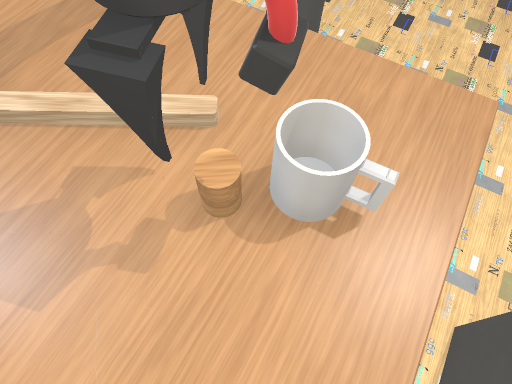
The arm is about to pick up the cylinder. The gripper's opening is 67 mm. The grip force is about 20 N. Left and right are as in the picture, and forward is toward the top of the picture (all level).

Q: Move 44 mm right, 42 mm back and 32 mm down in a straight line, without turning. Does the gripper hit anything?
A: No
